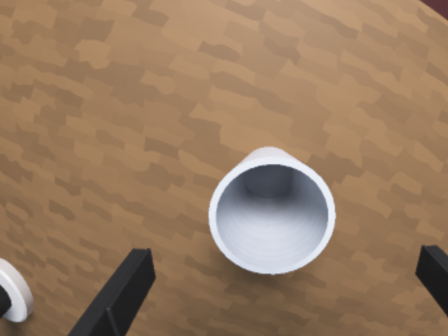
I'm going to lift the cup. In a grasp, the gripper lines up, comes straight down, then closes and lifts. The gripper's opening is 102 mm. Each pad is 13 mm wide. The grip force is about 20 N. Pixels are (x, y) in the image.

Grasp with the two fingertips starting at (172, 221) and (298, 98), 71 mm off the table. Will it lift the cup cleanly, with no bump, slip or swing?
No
